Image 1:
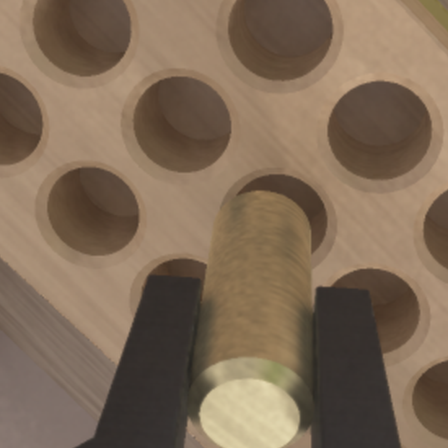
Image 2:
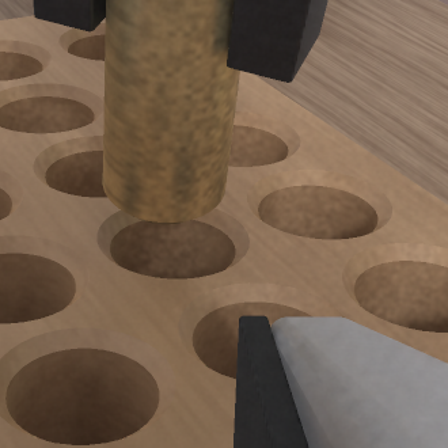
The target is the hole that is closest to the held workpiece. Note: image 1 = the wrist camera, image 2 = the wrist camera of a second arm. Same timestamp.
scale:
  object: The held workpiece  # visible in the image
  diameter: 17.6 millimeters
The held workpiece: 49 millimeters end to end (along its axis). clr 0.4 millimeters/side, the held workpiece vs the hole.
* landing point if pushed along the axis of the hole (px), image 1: (265, 216)
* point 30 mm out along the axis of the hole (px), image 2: (181, 36)
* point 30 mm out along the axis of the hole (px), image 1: (258, 293)
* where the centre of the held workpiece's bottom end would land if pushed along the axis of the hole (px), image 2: (162, 229)
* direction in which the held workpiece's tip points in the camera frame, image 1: [0.07, -0.50, 0.86]

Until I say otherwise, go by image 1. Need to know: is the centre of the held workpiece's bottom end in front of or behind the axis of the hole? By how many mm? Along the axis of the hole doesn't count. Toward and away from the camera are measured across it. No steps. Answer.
1 mm in front

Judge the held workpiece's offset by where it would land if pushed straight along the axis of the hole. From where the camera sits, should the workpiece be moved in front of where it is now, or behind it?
behind

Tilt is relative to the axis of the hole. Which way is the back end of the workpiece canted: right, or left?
It's canted right.

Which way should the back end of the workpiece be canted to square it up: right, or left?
It should be canted left.
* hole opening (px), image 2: (173, 237)
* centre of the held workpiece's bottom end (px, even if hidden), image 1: (261, 228)
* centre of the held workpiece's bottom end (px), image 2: (163, 193)

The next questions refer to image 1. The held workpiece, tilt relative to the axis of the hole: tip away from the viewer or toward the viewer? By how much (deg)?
8° toward

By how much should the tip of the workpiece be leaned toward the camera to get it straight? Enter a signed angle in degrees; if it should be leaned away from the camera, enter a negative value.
-8°
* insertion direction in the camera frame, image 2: [-0.01, 0.82, 0.58]
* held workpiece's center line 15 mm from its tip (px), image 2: (169, 105)
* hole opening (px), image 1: (277, 224)

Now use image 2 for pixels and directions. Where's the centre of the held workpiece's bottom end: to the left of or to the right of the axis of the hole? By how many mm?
2 mm left

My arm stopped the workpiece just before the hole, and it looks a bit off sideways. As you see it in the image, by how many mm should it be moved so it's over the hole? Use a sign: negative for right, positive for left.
-2 mm

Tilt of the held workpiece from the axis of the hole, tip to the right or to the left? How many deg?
2° left

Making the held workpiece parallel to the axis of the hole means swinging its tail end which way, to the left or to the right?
left

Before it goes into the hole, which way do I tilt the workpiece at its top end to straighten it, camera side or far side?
Far side
